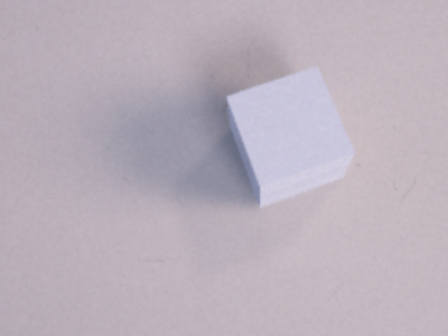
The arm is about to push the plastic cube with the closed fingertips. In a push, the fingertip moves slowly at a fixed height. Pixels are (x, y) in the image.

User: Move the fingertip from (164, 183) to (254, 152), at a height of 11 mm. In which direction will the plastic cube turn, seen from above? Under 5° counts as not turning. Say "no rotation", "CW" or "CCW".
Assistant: no rotation
